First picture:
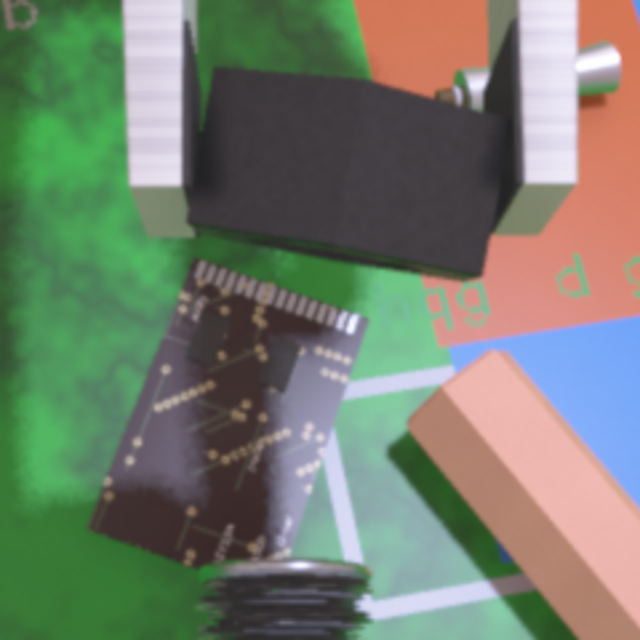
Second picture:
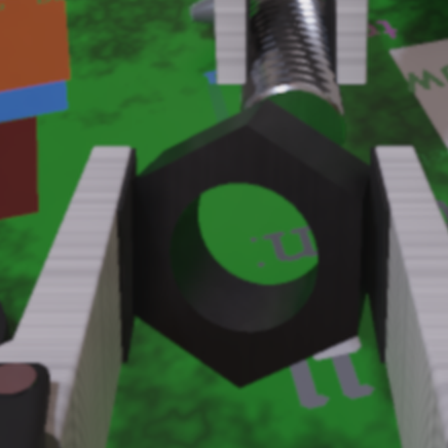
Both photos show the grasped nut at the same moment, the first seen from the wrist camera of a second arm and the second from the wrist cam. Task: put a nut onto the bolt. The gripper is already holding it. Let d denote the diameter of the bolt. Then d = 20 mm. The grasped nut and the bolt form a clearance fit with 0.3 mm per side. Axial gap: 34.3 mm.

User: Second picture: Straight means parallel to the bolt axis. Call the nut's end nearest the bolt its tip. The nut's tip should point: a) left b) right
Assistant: a
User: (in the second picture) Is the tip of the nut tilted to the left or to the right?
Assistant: The tip is tilted to the right.
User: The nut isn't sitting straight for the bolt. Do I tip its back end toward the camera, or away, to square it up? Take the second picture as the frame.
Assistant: Away
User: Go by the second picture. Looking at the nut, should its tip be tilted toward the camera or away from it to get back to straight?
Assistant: toward
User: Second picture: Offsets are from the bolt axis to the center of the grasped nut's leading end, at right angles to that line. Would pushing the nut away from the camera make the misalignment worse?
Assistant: No
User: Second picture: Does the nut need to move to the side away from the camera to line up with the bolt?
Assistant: Yes
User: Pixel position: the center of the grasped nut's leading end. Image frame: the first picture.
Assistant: [333, 255]
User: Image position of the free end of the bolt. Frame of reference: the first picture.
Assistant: [284, 568]
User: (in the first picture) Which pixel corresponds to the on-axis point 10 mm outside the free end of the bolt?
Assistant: [284, 478]
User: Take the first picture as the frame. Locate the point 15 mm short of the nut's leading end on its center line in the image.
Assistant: [357, 123]
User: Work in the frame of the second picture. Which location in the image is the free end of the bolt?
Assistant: [293, 133]
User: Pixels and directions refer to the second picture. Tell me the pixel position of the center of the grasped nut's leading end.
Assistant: [264, 217]
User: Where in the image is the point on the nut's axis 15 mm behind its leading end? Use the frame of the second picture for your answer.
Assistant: [245, 252]
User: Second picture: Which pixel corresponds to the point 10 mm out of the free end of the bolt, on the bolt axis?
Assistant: [295, 163]
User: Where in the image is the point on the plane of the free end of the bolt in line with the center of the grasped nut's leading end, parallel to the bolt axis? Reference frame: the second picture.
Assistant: [262, 105]
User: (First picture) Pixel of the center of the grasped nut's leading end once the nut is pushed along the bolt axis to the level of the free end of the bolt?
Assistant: [337, 561]
